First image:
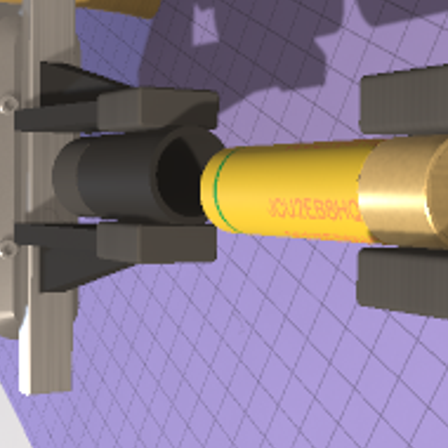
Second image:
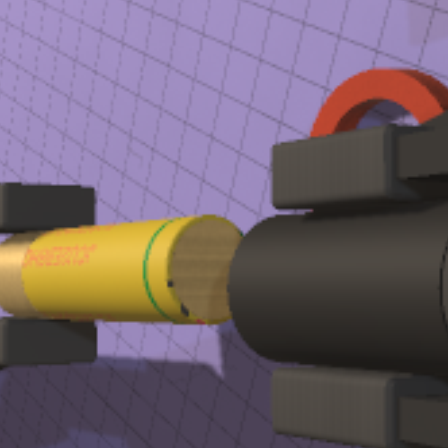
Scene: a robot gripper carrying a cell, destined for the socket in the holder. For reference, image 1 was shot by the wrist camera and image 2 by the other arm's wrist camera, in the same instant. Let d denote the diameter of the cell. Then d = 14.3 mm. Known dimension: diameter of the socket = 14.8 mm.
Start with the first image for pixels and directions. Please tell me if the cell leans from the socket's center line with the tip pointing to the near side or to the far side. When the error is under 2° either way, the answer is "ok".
ok

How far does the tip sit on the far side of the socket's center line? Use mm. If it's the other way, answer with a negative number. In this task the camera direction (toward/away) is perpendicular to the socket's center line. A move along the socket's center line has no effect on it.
-0.1

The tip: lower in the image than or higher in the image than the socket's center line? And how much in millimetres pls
Lower, 2.5 mm

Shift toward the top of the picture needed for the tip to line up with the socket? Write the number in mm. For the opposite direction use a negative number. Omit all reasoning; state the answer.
2.5
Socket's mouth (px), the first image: (192, 175)
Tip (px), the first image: (235, 189)
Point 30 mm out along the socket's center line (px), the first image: (297, 174)
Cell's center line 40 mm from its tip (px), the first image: (410, 191)
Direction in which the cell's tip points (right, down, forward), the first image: [-0.46, -0.02, 0.89]
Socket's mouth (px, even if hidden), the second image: (286, 288)
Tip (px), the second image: (212, 269)
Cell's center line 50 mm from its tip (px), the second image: (24, 275)
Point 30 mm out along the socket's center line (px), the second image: (140, 289)
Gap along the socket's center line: 13.7 mm
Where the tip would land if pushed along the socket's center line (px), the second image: (286, 267)
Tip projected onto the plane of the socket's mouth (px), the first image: (191, 189)

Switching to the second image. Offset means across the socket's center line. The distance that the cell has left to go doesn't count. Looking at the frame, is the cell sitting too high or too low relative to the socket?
Too high
